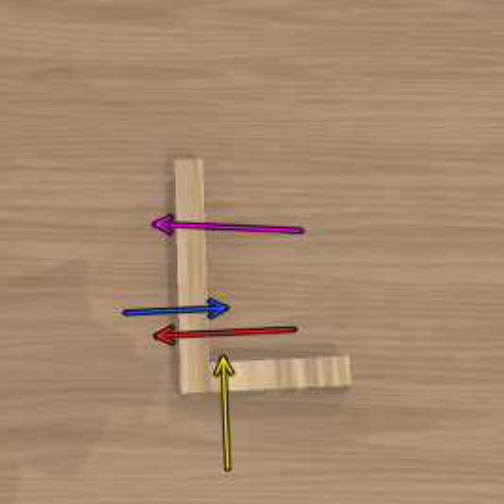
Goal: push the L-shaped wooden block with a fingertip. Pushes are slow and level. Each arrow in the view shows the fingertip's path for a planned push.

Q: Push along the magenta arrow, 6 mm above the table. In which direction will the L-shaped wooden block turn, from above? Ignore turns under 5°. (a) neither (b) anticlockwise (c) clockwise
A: b
